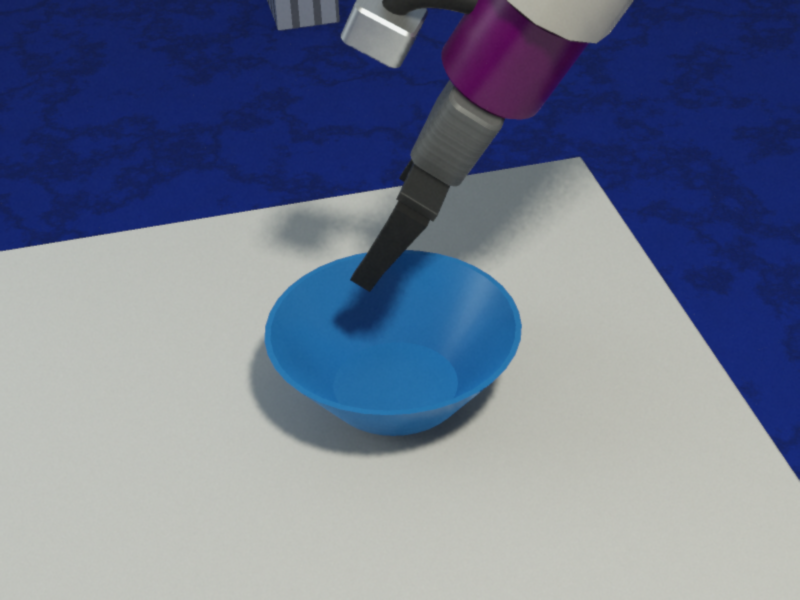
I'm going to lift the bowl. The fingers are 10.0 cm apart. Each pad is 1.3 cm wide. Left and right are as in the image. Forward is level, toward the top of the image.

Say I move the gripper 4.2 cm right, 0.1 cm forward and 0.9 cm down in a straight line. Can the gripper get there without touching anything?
Yes
